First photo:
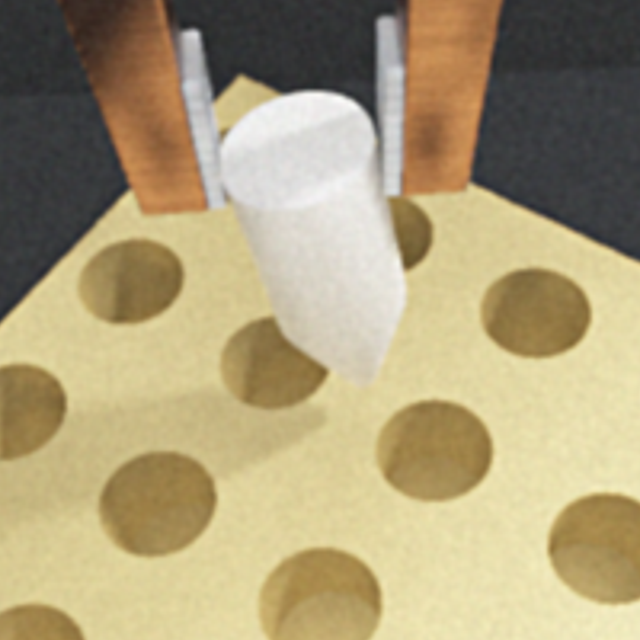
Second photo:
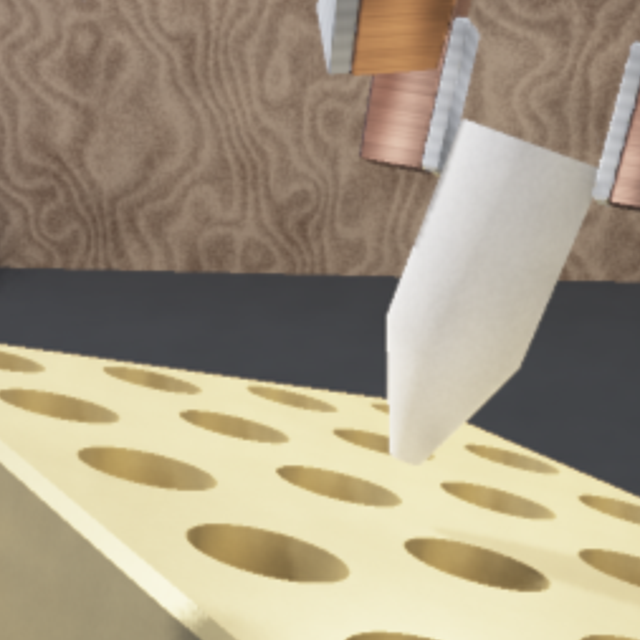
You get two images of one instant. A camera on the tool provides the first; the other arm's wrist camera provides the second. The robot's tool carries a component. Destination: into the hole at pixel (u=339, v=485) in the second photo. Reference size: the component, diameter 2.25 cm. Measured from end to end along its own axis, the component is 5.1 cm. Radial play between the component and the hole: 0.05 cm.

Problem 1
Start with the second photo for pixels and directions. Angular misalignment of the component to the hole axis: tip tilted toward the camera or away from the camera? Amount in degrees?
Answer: Away, 4°
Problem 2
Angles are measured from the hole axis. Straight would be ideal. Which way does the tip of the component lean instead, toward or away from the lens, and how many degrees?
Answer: Away from the lens, 4°
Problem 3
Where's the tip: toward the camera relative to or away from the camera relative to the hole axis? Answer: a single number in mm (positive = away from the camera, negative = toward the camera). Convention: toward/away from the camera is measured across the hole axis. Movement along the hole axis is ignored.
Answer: -14.1
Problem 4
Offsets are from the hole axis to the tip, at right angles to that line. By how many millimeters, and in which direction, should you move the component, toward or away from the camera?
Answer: 14.1 mm away from the camera
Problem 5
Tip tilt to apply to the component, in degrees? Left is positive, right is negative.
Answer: -6°
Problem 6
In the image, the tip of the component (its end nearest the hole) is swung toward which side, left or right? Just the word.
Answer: left
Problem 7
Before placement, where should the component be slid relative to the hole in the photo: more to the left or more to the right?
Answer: It should be slid more to the left.
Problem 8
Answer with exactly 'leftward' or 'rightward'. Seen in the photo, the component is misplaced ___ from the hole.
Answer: rightward
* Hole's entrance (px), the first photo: [434, 449]
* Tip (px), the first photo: [362, 375]
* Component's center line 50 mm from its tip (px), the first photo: [297, 156]
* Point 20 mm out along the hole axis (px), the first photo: [435, 390]
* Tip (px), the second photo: [405, 458]
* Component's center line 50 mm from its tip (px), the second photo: [530, 151]
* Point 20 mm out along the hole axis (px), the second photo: [367, 376]
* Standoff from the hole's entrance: 10.2 mm
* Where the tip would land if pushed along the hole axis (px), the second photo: [389, 516]
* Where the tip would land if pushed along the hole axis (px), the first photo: [365, 405]
